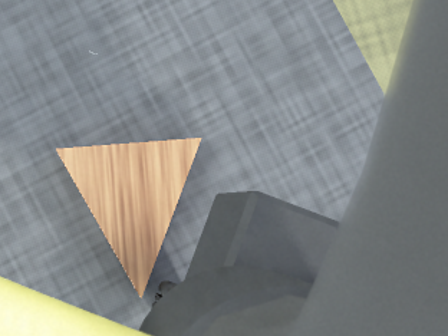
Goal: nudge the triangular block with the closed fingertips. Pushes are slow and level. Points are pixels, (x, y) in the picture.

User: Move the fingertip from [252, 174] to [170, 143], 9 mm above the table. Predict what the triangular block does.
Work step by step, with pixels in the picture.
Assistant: In the picture, it goes mostly left.
The center of mass is at [130, 195].
The push's line passes above the center of mass.
Pushing left, above the center of mass, turns it counterclockwise.
Answer: It slides, and turns counterclockwise by about 20° (seen from above).
